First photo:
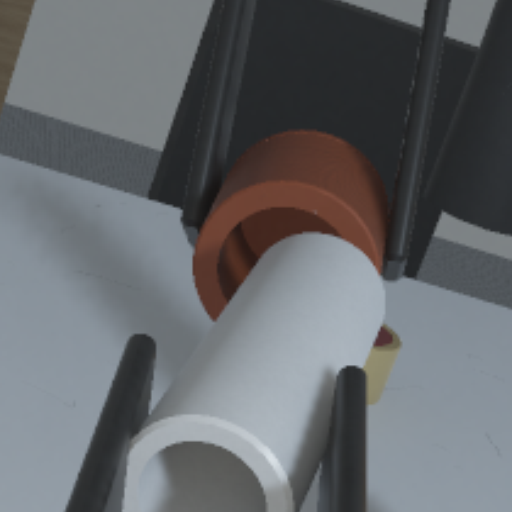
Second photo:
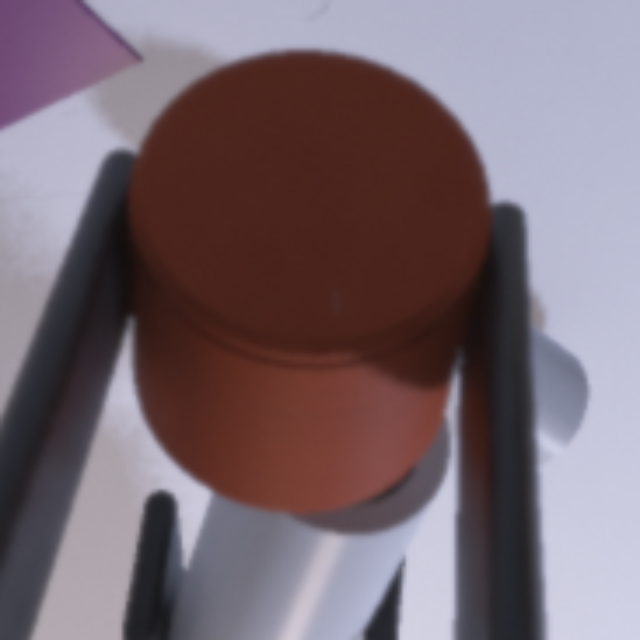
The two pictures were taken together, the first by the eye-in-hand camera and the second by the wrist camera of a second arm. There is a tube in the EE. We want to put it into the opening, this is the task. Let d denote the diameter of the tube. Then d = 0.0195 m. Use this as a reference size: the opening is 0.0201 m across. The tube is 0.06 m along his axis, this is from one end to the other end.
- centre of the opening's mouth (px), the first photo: (285, 272)
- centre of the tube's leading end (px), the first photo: (316, 298)
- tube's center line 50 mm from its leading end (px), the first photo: (225, 459)
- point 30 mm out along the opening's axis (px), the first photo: (259, 354)
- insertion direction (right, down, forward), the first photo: [0.14, -0.37, 0.92]
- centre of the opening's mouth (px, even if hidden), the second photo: (291, 366)
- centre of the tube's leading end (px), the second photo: (345, 433)
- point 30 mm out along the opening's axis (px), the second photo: (275, 511)
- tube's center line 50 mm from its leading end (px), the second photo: (261, 627)
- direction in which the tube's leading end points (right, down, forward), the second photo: [0.15, -0.55, -0.82]
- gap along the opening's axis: 9.8 mm
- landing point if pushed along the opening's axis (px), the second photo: (353, 382)
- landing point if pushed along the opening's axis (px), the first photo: (322, 274)
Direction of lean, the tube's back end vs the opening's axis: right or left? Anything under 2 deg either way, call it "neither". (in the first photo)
left
